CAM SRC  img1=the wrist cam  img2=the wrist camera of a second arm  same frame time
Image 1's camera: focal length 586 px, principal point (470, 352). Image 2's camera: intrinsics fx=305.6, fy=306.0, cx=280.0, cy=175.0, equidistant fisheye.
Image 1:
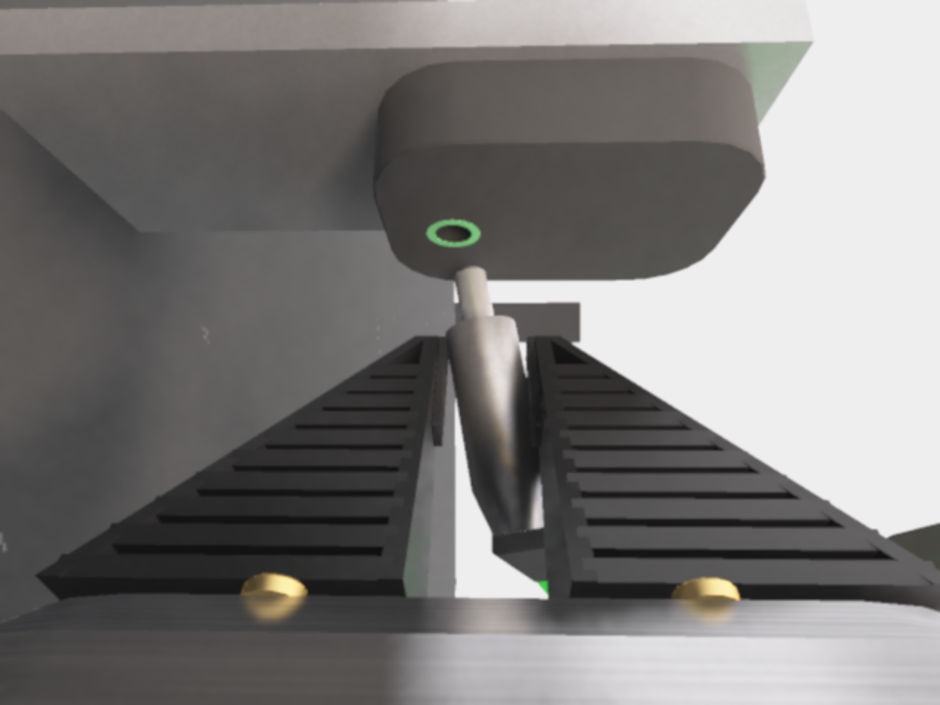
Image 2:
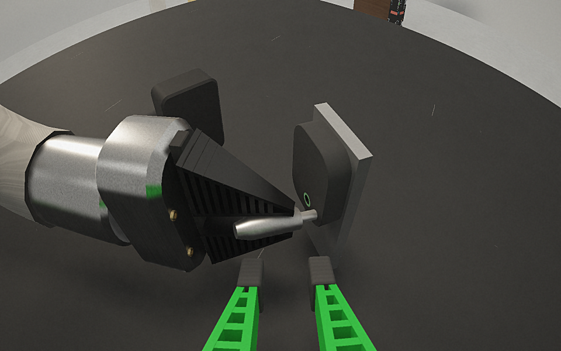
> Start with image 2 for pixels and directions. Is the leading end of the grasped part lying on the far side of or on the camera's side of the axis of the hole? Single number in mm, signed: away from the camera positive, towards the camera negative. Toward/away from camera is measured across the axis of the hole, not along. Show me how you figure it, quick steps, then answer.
Image 2: tip at (315, 214), hole at (307, 199)
Image 1: tip at (468, 271), hole at (453, 233)
Let g be the gap along the axis, d the offset away from image 2's camera, and s the offset downward in image 2
s ≈ 9.0 mm
In image 2 it looks -2.2 mm out along the axis: 0.95 g + 0.31 d - 0.01 s = -2.2
In image 1 it looks 2.8 mm across the axis (right is positive): -0.87 d - 0.5 s = 2.8
Solving: g = 0.5 mm, d = -8.4 mm
Answer: -8.4

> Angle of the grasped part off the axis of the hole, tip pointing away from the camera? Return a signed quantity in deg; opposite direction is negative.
9

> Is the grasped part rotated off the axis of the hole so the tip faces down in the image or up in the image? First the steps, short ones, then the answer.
Tip at (315, 214)
30 mm back along its center line: (262, 225)
If it were straight, that would be at (262, 231)
The difference has a component of 5.9 px up in the image
At about 2.01 px/mm, that's 5.9 / 2.01 = 2.9 mm
Its back end leans asin(2.9 / 30) = 6° that way, so its tip points down in the image
Answer: down
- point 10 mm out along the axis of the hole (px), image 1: (452, 293)
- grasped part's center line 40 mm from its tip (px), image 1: (513, 505)
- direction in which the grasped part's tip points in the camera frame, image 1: [-0.17, -0.94, 0.31]
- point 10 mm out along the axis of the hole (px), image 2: (290, 204)
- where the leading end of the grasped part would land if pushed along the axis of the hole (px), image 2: (316, 213)
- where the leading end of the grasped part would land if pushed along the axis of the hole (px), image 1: (468, 268)

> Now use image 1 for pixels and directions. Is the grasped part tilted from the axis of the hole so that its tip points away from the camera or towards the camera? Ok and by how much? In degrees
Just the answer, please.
0°
